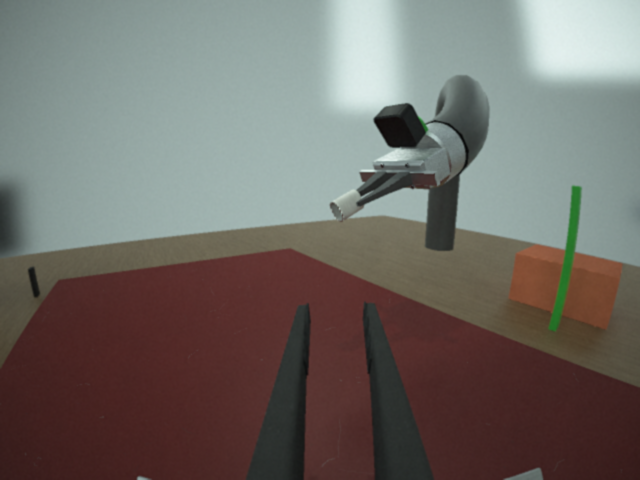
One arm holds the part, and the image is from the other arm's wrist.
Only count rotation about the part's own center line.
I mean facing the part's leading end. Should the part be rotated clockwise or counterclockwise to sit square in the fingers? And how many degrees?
Clockwise, 15°
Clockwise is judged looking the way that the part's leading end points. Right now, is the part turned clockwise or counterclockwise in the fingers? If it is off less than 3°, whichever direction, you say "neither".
Clockwise
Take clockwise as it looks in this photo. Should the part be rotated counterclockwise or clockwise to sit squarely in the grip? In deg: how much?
Clockwise, 15°
